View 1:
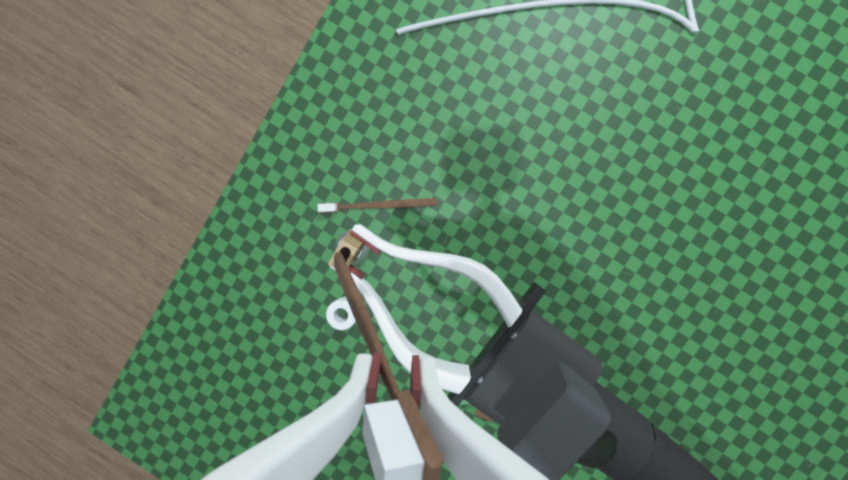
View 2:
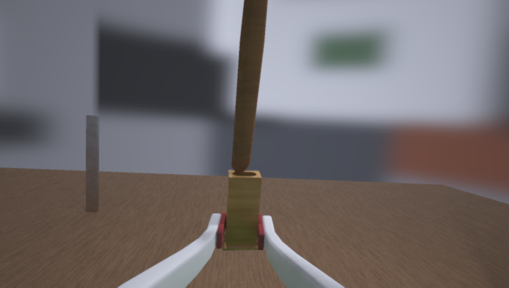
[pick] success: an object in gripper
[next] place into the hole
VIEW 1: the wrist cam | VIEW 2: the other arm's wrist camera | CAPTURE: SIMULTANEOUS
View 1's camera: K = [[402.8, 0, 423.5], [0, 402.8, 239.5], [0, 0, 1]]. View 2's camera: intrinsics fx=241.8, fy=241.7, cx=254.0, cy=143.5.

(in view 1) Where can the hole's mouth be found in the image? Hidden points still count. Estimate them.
(342, 256)
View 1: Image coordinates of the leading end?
(336, 257)
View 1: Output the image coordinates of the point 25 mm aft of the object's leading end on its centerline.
(344, 275)
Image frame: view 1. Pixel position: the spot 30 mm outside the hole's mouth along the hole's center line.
(332, 267)
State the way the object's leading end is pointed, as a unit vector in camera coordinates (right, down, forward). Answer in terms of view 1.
[-0.34, -0.30, 0.89]
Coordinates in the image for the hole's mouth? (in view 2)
(244, 173)
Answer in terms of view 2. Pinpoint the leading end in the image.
(240, 170)
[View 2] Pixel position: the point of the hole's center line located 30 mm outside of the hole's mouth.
(248, 112)
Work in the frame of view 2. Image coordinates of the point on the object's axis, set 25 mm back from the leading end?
(244, 126)
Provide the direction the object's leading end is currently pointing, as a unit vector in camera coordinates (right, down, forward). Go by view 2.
[-0.10, 0.83, 0.54]
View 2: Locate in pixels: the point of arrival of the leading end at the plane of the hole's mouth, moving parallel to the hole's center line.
(240, 172)
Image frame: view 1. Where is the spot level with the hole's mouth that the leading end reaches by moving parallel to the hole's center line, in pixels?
(337, 257)
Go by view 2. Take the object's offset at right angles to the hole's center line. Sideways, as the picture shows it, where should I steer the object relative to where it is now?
Further right
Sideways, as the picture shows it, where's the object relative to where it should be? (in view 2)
Too far left
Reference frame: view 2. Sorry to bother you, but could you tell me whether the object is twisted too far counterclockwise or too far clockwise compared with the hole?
Counterclockwise
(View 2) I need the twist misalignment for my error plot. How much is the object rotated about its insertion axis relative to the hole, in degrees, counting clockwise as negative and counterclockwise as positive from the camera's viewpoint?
25°
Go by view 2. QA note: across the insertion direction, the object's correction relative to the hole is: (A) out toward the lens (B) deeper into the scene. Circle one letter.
A
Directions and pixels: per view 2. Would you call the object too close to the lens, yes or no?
No
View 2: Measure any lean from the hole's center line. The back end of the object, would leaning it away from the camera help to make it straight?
Yes
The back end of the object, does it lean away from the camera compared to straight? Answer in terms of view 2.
No
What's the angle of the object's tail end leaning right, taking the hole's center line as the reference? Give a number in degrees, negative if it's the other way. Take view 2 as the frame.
2
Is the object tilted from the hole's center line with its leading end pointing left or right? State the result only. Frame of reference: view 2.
left
